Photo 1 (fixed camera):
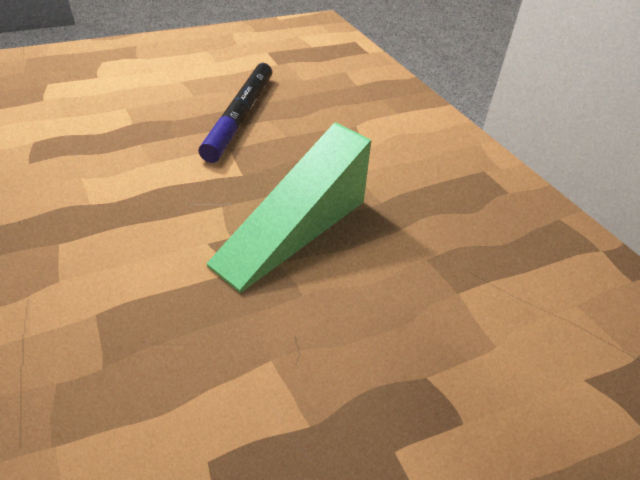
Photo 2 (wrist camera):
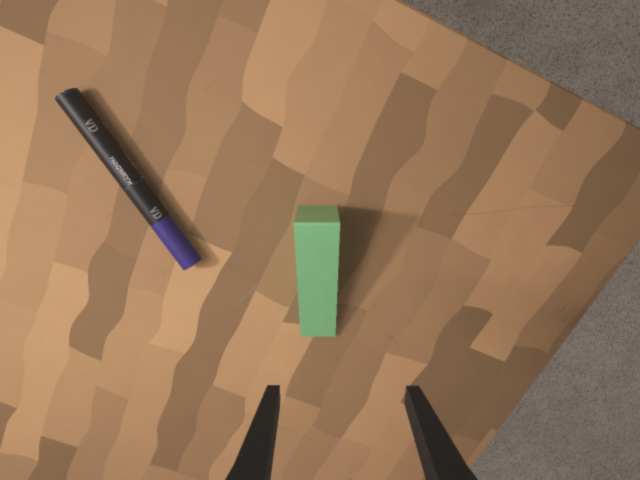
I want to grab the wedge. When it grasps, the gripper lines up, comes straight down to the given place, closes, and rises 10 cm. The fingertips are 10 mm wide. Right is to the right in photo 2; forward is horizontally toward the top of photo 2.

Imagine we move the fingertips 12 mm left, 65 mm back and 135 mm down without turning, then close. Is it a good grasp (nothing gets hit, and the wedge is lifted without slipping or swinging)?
No

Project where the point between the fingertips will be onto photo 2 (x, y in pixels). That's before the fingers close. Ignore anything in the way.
(317, 344)
